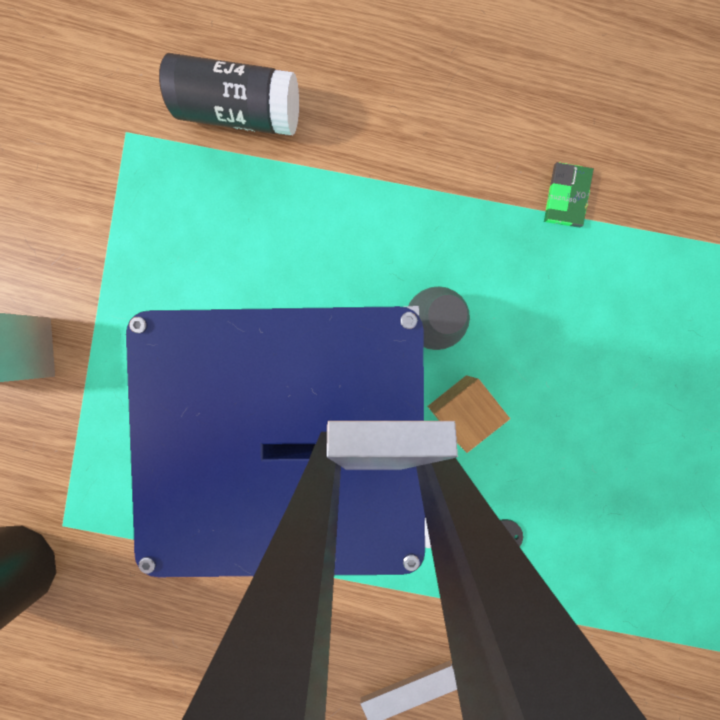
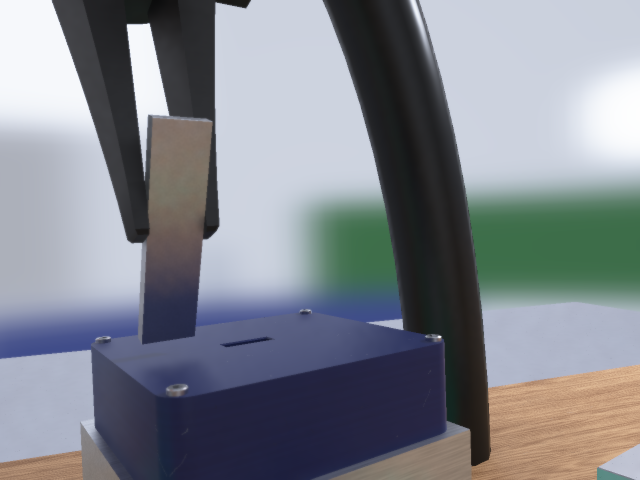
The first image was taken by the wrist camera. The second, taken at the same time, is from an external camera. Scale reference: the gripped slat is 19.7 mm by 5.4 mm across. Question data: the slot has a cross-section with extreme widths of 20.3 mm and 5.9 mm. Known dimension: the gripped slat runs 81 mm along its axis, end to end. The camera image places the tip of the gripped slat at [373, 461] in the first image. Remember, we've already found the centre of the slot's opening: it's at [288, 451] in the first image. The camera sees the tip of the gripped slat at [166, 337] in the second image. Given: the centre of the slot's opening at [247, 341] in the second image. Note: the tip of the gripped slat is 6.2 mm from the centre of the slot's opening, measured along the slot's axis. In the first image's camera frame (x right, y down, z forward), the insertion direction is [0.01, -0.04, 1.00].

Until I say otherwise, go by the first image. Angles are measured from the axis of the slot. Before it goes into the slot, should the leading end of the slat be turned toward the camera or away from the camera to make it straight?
toward
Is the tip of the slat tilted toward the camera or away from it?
away
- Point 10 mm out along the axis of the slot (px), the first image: [283, 459]
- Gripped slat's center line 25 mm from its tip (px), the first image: [376, 458]
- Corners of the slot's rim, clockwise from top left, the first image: [261, 444], [315, 443], [315, 459], [262, 459]
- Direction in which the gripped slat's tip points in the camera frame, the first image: [0.00, 0.31, 0.95]
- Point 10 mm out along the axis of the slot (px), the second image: [246, 317]
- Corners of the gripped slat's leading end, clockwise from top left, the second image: [137, 337], [189, 329], [194, 336], [141, 344]
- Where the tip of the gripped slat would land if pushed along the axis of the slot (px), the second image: [167, 353]
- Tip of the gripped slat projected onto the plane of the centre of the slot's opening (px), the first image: [373, 456]
